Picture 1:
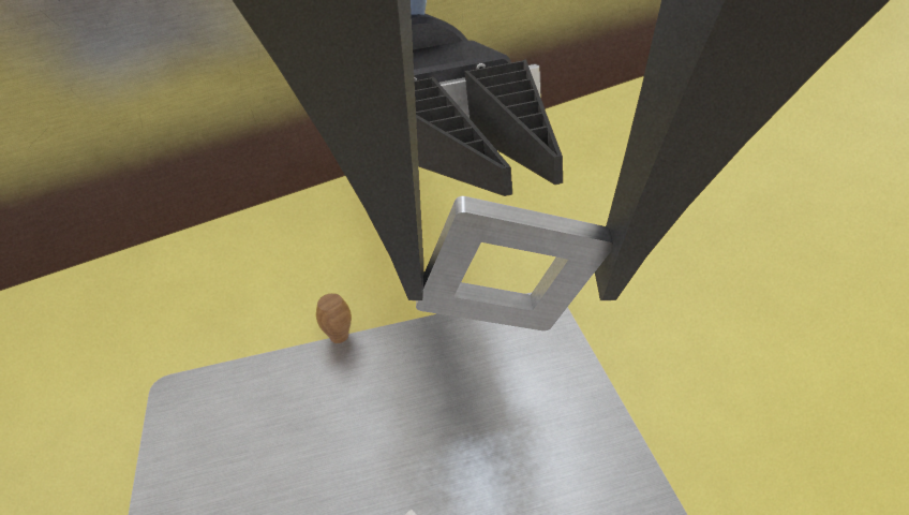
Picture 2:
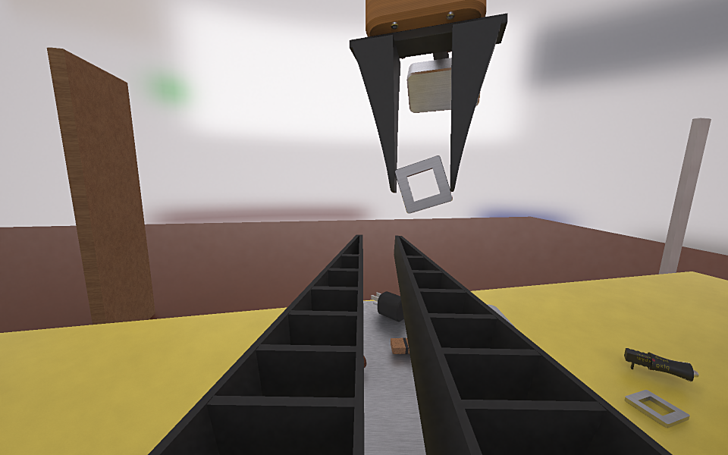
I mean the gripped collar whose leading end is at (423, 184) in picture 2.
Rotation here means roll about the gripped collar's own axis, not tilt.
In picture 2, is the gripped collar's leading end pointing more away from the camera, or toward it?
toward
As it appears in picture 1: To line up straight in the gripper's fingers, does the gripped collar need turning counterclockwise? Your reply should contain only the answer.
yes
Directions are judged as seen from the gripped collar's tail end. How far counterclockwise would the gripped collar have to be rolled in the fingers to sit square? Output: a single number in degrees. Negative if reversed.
17
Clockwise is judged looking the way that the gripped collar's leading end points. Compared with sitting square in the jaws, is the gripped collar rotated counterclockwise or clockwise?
clockwise
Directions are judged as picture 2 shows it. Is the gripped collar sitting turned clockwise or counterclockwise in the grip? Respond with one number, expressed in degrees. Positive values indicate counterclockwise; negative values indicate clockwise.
17
